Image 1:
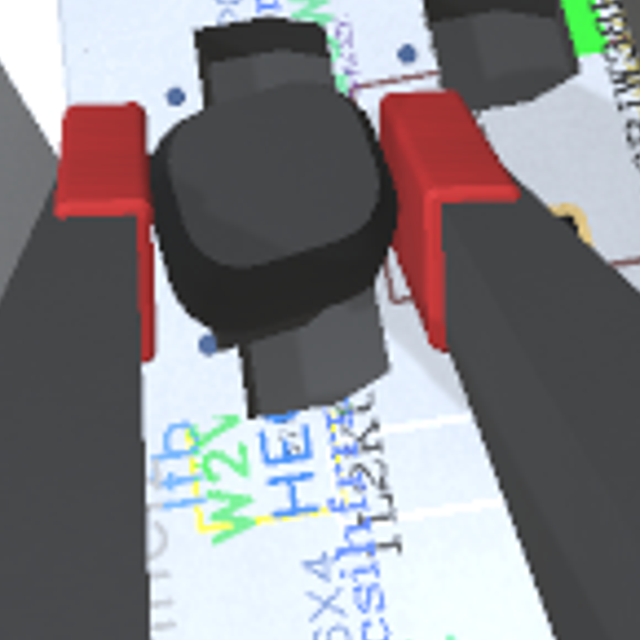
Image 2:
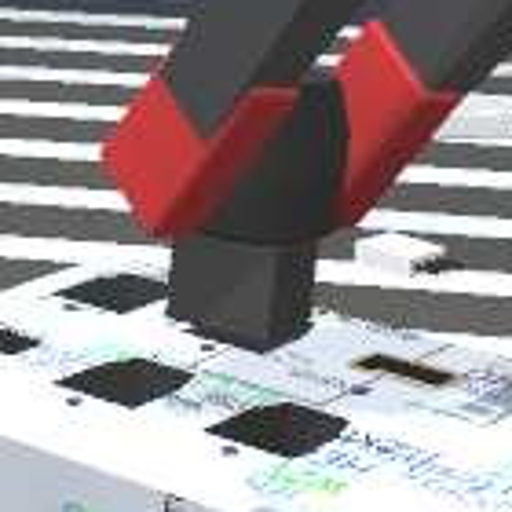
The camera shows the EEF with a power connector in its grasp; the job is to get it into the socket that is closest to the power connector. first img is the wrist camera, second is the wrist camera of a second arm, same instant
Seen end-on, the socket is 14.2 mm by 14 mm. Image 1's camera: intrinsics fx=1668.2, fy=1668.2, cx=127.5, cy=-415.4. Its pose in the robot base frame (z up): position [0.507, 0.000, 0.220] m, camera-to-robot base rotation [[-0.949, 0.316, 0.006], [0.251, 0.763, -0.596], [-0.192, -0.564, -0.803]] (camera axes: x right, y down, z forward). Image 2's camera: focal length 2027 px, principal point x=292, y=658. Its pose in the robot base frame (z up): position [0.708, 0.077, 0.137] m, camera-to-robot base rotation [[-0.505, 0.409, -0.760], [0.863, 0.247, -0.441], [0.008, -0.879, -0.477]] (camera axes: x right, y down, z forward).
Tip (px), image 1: x=267, y=254
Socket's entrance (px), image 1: x=308, y=328
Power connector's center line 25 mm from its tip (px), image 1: x=272, y=182
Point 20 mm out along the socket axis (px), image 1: x=284, y=281
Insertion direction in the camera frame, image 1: [0.19, 0.56, 0.80]
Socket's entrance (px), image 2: x=283, y=427
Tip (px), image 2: x=245, y=322
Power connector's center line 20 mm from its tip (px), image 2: x=264, y=148
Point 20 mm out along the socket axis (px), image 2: x=284, y=264
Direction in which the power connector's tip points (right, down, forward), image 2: [-0.12, 0.91, 0.39]
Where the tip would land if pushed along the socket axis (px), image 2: x=246, y=423
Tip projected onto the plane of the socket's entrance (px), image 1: x=283, y=285
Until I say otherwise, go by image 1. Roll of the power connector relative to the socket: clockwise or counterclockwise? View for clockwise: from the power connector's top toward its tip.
Counterclockwise
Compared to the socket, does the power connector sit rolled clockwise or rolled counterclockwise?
Counterclockwise
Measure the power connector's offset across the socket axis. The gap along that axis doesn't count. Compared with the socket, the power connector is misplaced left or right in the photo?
Left
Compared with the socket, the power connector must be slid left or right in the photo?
Right
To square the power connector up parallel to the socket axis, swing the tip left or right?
Right
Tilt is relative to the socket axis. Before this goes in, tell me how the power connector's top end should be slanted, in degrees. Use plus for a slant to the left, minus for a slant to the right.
+8°
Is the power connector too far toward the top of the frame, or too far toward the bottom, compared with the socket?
Too far toward the top
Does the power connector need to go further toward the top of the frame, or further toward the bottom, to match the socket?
Further toward the bottom
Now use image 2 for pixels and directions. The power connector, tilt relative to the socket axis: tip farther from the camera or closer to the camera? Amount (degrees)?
Closer, 5°
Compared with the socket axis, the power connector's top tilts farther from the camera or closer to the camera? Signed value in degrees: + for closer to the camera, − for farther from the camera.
-5
